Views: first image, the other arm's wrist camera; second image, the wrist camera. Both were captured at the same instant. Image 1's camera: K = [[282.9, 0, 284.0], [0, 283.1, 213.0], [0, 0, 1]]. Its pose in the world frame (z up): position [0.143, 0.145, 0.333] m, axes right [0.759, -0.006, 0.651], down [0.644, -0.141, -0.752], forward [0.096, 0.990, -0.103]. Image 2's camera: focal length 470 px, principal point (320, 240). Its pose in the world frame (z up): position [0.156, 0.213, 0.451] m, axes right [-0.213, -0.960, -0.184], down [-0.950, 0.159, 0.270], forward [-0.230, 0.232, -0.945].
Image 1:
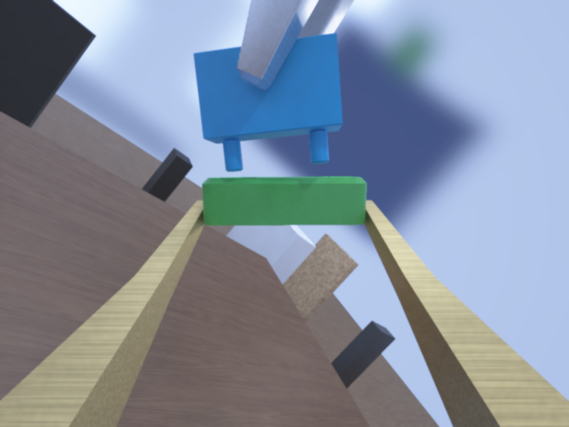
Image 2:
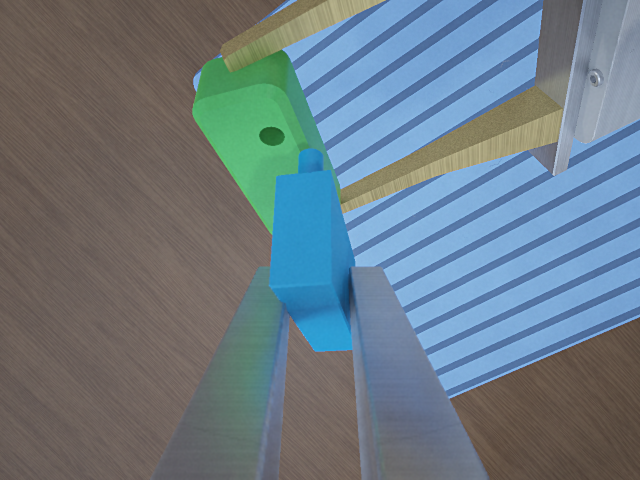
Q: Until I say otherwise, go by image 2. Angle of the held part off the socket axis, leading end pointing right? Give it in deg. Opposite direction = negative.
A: 0
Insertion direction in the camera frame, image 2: [0.00, -0.83, 0.57]
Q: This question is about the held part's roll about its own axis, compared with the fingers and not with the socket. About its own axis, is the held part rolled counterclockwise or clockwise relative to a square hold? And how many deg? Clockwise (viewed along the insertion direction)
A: Counterclockwise, 11°
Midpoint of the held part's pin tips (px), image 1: (276, 167)
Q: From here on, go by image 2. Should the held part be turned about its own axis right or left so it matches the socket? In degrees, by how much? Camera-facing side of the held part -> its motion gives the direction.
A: Left, 6°
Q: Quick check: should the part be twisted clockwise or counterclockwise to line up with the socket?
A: counterclockwise
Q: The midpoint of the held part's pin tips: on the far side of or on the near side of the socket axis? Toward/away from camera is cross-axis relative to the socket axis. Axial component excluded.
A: Far side
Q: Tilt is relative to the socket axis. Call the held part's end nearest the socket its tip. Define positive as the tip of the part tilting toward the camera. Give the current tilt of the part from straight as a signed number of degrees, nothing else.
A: 5
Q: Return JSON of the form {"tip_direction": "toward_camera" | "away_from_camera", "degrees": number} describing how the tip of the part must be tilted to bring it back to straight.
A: {"tip_direction": "away_from_camera", "degrees": 5}
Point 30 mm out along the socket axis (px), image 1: (287, 87)
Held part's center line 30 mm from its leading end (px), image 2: (321, 298)
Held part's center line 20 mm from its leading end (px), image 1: (270, 104)
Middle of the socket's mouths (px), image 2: (291, 175)
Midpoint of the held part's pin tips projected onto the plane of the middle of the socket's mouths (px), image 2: (322, 180)
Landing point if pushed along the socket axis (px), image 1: (276, 177)
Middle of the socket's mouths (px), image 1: (287, 177)
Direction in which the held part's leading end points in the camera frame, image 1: [0.09, 0.99, 0.11]
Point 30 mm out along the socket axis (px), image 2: (287, 276)
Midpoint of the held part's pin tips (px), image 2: (322, 189)
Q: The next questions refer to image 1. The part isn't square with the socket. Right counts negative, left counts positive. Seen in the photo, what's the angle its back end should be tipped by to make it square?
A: -5°
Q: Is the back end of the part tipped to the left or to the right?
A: left
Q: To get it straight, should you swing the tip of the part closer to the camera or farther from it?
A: farther
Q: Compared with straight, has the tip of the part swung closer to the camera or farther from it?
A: closer
